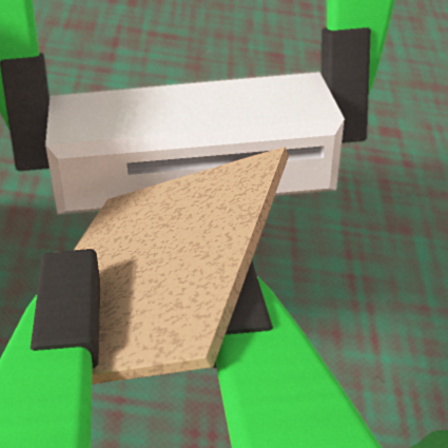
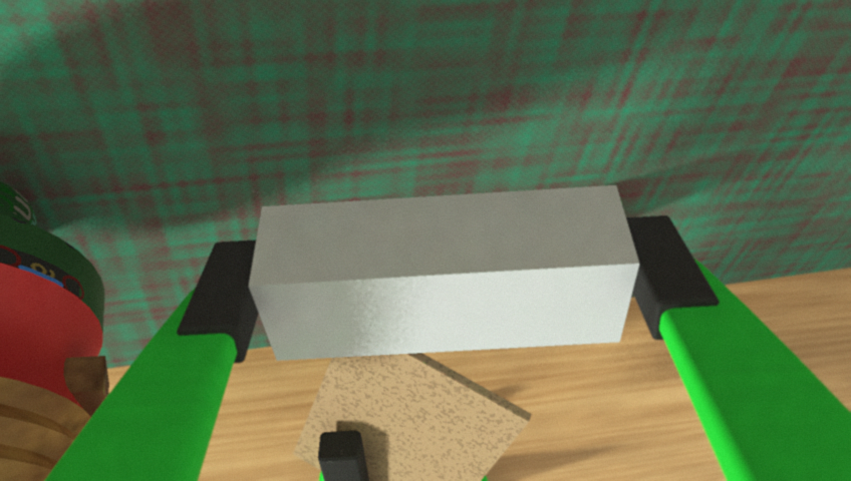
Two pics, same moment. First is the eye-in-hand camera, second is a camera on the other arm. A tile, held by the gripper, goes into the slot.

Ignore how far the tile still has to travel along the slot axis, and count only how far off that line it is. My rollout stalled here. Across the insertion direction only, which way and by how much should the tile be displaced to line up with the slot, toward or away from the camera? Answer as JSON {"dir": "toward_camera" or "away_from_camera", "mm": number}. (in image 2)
{"dir": "away_from_camera", "mm": 2}
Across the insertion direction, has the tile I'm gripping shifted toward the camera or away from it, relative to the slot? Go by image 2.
It has shifted toward the camera.
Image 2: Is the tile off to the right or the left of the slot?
It's off to the left.
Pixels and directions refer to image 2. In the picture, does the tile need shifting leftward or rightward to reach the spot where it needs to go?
It needs shifting rightward.
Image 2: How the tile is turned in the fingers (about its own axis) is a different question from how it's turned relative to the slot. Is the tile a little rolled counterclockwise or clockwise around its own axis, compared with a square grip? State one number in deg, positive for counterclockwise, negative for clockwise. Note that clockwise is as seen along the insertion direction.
24
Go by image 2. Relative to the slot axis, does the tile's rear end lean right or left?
left
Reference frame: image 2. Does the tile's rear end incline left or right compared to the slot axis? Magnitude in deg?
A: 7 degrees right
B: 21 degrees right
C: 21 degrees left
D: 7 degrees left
C
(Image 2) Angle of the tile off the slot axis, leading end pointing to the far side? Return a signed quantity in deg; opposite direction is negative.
3
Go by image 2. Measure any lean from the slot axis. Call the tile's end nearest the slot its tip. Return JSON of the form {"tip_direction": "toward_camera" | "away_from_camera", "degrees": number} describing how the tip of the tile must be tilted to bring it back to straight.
{"tip_direction": "toward_camera", "degrees": 3}
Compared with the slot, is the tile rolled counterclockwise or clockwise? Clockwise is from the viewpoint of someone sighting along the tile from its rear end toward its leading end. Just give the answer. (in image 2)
counterclockwise
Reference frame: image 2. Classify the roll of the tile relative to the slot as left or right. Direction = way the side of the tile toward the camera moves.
left
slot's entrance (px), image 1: [225, 160]
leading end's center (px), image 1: [192, 178]
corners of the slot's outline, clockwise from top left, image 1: [126, 162], [324, 145], [323, 158], [127, 174]
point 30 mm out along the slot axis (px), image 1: [249, 252]
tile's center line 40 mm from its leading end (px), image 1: [122, 312]
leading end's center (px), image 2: [439, 366]
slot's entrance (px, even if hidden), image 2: [478, 328]
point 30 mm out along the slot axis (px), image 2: [478, 410]
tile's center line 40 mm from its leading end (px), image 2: [381, 463]
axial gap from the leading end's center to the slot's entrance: 9 mm
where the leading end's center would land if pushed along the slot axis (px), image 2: [437, 340]
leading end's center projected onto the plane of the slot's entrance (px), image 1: [188, 154]
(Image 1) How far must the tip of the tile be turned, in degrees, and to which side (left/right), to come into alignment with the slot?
21 degrees, left
